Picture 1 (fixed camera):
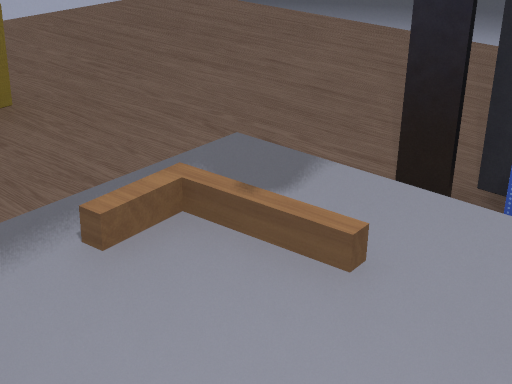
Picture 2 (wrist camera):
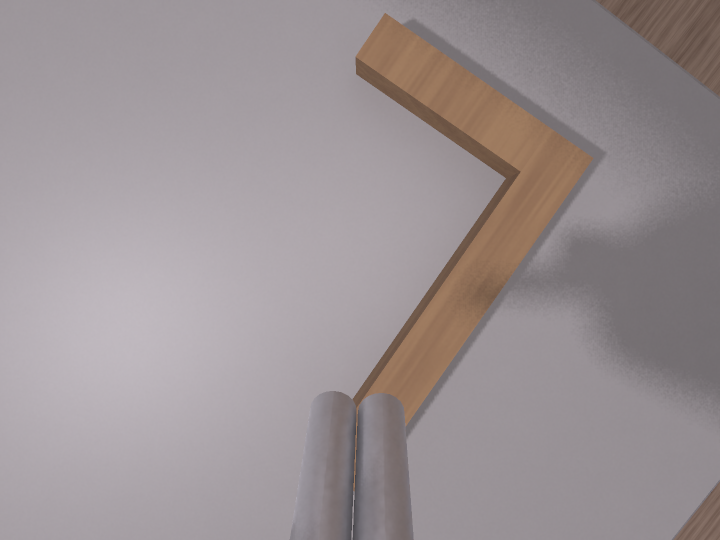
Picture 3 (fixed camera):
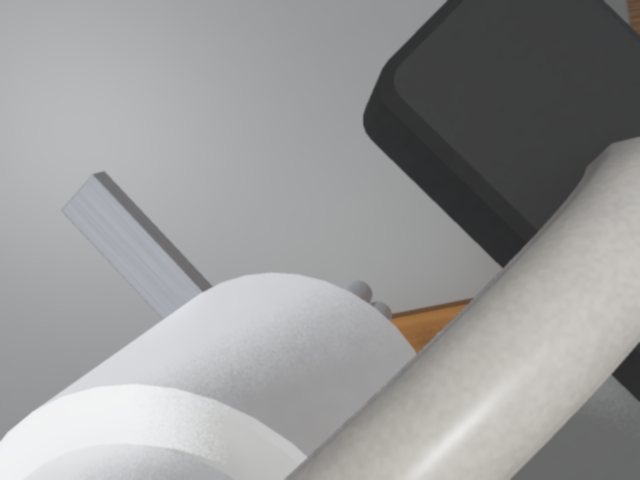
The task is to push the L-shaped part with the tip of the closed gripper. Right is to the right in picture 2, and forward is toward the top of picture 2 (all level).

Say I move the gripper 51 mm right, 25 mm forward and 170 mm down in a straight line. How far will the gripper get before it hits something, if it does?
About 158 mm
